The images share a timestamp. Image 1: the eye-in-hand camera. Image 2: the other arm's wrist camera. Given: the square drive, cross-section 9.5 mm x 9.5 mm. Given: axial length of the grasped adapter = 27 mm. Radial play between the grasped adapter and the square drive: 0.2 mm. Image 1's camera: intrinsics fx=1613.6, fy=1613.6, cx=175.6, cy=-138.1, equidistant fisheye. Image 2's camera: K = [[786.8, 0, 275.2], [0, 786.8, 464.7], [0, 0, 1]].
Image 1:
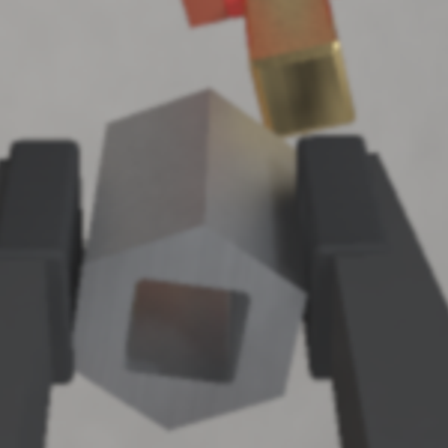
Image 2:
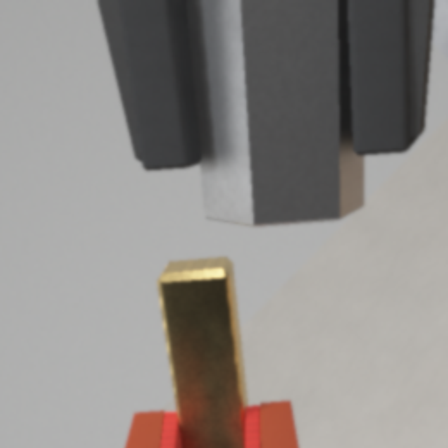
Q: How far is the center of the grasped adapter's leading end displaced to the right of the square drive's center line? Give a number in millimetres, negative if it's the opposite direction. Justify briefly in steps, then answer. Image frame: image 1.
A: Leading end at (193, 182), square drive at (303, 95)
Gap along the axis ≈ 4.9 mm
Pushed straight on, it lands at (193, 160)
Its miss has a component of 115.8 px left
Scale that way ≈ 9.81 px/mm
Offset = 115.8 / 9.81 = 11.8 mm
Answer: -11.8
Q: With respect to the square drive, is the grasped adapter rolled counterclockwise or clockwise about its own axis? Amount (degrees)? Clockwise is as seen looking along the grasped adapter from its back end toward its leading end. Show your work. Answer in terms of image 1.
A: Across its leading end, its midline runs from (100, 169) to (287, 195)
Matched to the square drive, that would run from (102, 200) to (286, 164)
So it's rolled about 22° clockwise
Answer: Clockwise, 22°
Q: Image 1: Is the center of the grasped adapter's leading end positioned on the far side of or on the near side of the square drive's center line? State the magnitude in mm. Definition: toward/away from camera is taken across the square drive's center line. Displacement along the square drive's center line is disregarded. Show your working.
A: Image 1: leading end at (193, 182), square drive at (303, 95)
Image 2: leading end at (285, 213), square drive at (195, 264)
Let g be the gap along the axis, d the offset away from image 1's camera, and s the offset to the right in image 1
s ≈ -11.8 mm
In image 1 it looks 6.8 mm out along the axis: 0.44 g + 0.9 d + 0.07 s = 6.8
In image 2 it looks 5.4 mm out along the axis: 0.98 g + 0.19 d + 0.05 s = 5.4
Solving: g = 4.9 mm, d = 6.1 mm
Answer: Far side, 6.1 mm
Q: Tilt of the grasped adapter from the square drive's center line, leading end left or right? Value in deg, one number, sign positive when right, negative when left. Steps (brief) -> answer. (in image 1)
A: Leading end at (193, 182)
20 mm back along its center line: (188, 290)
If it were straight, that would be at (196, 289)
The difference has a component of 8.1 px left
At about 11.22 px/mm, that's 8.1 / 11.22 = 0.7 mm
Its back end leans asin(0.7 / 20) = 2° that way, so its leading end points right
Answer: 2
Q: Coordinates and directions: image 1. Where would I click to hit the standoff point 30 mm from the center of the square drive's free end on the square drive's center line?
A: (329, 247)
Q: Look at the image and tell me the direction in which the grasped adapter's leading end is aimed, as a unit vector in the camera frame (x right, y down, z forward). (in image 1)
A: [0.04, -0.30, 0.95]
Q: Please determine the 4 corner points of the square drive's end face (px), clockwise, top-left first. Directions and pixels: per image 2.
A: (169, 261), (226, 256), (222, 268), (161, 273)
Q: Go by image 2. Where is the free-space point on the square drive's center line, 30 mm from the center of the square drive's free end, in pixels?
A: (161, 5)
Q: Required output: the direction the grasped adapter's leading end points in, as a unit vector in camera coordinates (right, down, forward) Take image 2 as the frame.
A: [0.05, 0.90, 0.44]
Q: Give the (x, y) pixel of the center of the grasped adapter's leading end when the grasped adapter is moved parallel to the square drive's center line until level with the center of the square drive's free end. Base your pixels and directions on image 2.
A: (288, 250)
